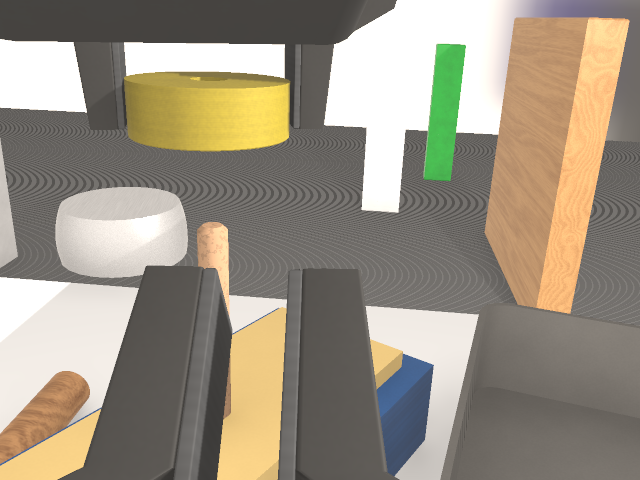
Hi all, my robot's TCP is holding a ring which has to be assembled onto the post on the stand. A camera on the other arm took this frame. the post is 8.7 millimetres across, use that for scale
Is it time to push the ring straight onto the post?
Yes. It's lined up and straight, so push it straight on.
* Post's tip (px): [212, 225]
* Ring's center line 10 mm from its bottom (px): [209, 96]
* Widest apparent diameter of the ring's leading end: 161 px
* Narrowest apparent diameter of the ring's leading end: 30 px
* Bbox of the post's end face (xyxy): [202, 221, 222, 228]
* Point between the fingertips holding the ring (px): [210, 124]
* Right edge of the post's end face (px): [222, 224]
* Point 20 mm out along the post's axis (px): [210, 155]
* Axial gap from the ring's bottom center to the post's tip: 25.6 mm
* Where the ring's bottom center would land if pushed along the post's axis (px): [212, 225]
